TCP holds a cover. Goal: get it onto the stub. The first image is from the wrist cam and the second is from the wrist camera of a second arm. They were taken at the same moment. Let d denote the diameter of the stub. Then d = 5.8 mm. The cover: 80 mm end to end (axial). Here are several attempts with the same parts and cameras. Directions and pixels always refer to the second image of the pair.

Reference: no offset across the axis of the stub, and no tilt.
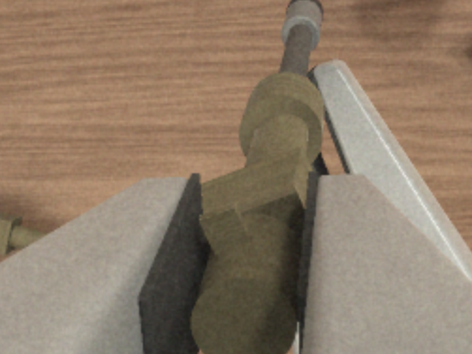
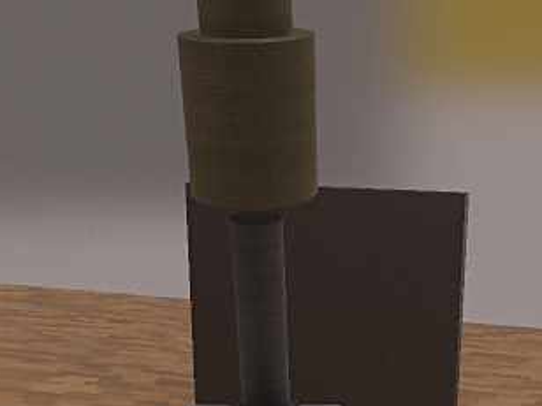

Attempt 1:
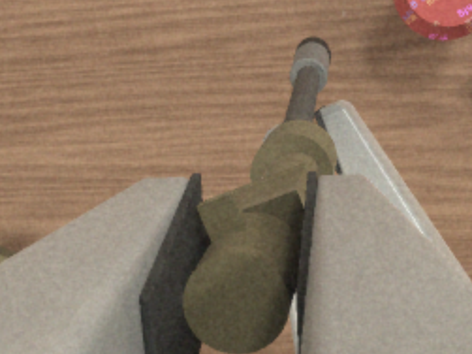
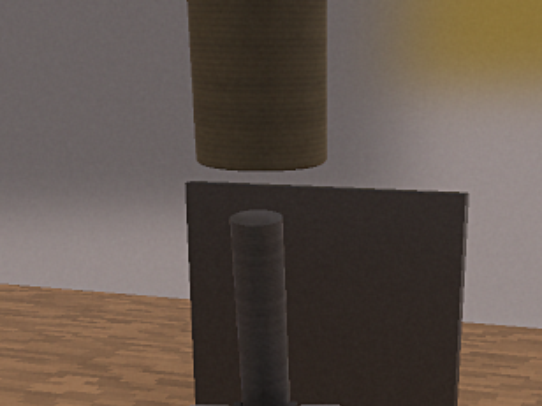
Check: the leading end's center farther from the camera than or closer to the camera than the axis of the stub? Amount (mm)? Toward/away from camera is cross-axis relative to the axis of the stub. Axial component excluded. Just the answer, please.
closer, 1.2 mm
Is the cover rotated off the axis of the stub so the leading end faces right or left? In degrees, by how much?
left, 1°
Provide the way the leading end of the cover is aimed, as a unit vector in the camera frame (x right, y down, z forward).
[-0.01, 0.91, 0.41]
